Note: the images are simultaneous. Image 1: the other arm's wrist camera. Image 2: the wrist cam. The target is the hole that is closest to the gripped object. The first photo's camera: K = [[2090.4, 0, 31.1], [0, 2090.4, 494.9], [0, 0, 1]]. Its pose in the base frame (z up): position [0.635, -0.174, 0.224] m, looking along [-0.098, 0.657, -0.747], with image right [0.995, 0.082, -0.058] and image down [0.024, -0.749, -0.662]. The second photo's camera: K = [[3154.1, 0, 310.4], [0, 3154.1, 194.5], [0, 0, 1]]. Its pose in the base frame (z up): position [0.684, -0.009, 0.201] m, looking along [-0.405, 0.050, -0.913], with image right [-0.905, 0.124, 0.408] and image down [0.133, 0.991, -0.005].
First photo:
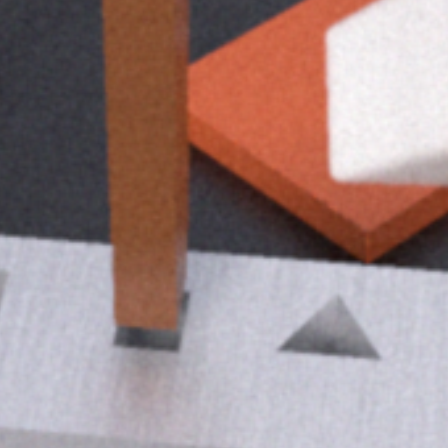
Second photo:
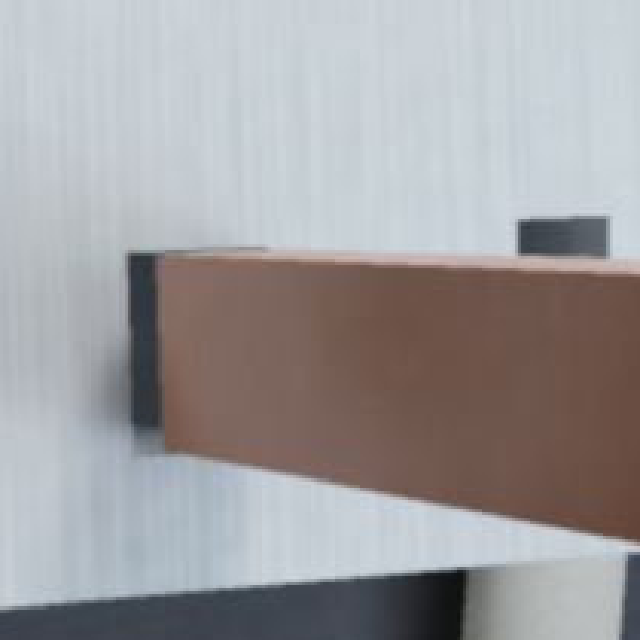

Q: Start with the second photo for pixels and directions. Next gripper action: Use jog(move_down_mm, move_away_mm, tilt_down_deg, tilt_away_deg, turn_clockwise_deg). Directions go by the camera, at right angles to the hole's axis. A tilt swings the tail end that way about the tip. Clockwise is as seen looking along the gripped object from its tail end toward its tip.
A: jog(0.3, 0.0, 0, 0, 0)
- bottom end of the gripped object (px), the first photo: [151, 300]
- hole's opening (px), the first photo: [152, 318]
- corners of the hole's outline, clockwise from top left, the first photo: [125, 285], [190, 291], [178, 352], [112, 346]
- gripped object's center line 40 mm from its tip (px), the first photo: [146, 16]
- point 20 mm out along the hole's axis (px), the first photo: [149, 188]
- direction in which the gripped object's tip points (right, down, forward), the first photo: [0.05, 0.66, 0.75]
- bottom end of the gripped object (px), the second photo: [225, 348]
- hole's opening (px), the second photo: [201, 351]
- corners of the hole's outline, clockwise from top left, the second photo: [126, 252], [269, 246], [275, 448], [132, 458]
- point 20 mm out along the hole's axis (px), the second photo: [367, 368]
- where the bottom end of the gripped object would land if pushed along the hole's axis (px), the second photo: [201, 346]
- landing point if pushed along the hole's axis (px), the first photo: [151, 320]
